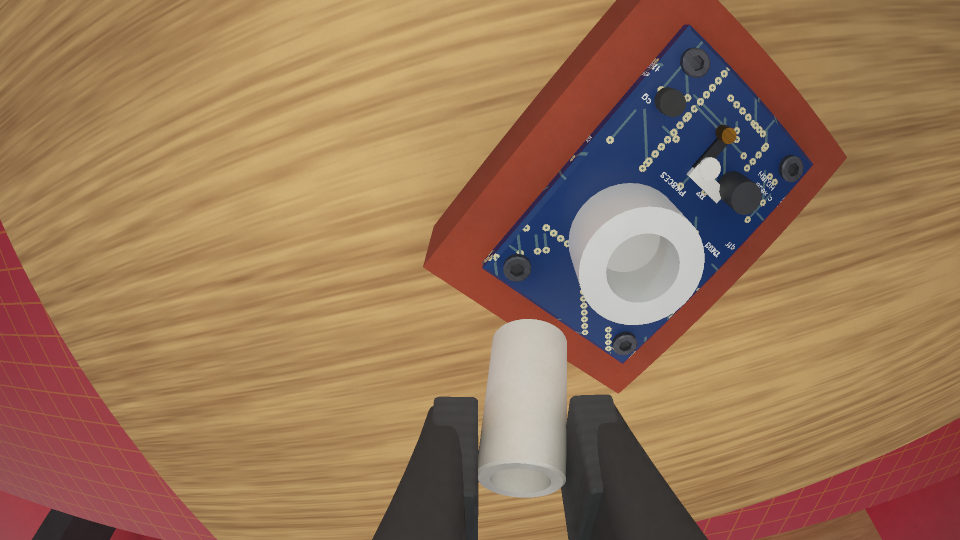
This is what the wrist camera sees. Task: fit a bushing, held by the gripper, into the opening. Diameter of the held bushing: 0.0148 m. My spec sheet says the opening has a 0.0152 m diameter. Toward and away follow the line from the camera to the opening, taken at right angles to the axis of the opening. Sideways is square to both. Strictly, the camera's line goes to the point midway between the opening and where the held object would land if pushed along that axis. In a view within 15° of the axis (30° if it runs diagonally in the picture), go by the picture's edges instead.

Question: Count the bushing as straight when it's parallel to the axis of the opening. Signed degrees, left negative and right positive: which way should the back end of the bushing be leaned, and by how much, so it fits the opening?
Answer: +10°
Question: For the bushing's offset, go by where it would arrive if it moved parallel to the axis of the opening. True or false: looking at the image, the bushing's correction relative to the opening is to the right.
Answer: True
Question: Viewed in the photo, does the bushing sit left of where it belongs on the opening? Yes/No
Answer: Yes
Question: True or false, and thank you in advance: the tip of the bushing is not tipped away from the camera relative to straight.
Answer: True
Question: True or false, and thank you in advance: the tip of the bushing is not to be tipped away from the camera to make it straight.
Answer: False
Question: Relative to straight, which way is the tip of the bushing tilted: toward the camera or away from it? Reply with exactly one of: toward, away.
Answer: toward
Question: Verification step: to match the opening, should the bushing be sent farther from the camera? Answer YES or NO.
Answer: NO
